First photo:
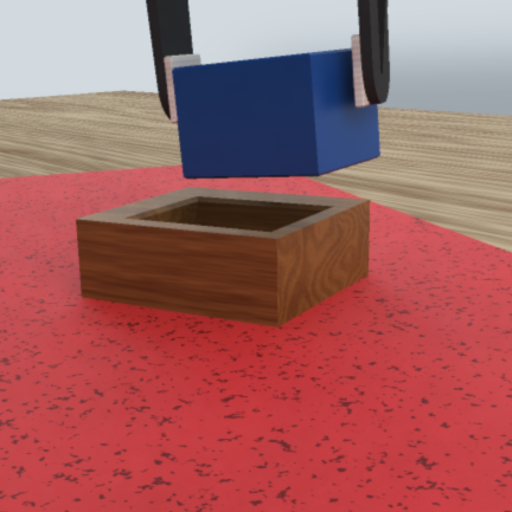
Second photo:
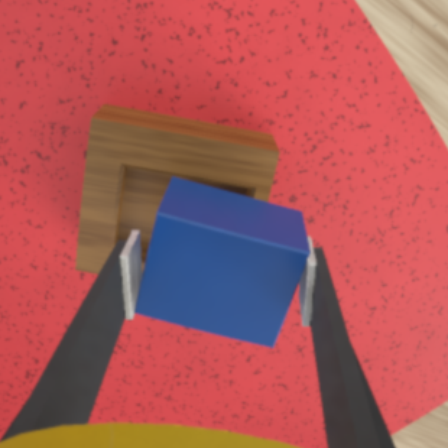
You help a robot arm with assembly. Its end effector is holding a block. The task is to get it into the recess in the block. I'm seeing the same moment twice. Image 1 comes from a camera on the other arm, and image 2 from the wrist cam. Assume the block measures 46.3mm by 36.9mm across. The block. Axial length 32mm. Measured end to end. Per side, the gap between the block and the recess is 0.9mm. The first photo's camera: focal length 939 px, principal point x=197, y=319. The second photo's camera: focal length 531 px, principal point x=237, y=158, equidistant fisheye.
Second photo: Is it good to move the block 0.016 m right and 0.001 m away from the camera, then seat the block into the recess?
Not yet. That move goes the wrong way. Swing the block's tail end 5 degrees right, pivoting on its leading end. Roll it 4 degrees counterclockwise, as seen from its tail end. Shift the block 0.016 m left and 0.001 m away from the camera. Then slide it straight in.
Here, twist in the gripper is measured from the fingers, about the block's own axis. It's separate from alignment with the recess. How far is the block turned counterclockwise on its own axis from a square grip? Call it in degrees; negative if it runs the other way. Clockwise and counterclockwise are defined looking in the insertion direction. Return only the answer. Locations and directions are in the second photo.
-14
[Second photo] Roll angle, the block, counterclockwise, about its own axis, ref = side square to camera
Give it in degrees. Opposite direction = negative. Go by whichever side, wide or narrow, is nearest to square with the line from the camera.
-9
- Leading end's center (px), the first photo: x=281, y=168
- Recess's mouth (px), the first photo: x=230, y=212
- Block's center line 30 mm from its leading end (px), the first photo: x=273, y=65
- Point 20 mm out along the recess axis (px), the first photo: x=228, y=147
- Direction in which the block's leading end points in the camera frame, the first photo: [0.11, 0.96, 0.26]
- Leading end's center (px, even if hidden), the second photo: x=223, y=239
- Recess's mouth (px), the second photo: x=179, y=226
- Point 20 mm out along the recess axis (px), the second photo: x=176, y=250
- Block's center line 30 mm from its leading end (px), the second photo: x=218, y=282
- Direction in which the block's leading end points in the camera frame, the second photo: [0.03, -0.30, 0.95]
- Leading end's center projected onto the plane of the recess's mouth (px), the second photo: x=222, y=223
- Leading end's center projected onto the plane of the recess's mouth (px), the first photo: x=282, y=213
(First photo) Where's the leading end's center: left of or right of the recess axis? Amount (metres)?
Right, 0.016 m
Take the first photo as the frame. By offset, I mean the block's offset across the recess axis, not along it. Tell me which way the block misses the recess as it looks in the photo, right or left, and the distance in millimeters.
Right, 16 millimeters
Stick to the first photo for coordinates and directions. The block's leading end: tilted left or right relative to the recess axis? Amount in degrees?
Right, 4 degrees
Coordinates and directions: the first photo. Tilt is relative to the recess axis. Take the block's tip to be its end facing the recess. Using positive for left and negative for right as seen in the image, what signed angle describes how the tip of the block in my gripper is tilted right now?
-4°
